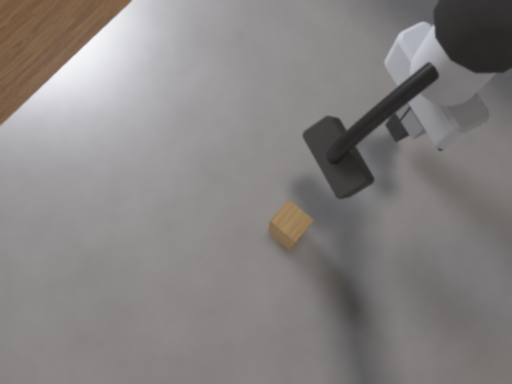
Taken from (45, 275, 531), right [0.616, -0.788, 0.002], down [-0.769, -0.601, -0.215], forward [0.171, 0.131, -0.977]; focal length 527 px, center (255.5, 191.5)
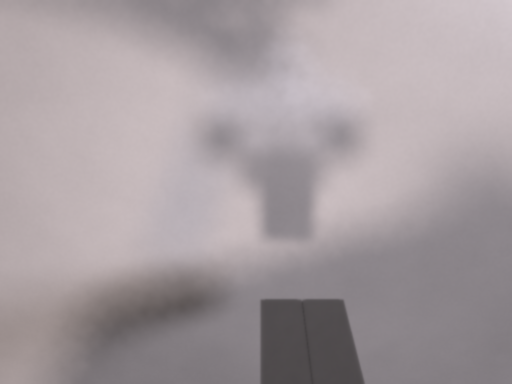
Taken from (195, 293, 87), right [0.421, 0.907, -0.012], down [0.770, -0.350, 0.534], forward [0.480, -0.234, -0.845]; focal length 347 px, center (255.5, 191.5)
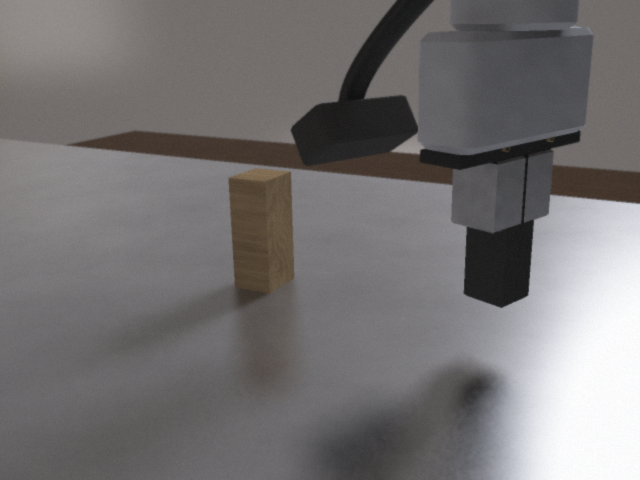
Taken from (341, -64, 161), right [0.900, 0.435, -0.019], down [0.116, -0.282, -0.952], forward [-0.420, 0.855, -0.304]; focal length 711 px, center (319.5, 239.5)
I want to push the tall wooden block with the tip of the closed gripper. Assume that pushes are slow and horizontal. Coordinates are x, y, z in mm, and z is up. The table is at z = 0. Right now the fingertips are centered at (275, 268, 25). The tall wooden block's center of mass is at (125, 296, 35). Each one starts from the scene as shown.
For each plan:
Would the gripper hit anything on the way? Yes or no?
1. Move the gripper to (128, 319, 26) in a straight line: Yes
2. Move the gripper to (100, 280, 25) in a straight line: Yes
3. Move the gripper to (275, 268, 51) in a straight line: No
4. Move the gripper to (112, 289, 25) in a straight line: Yes
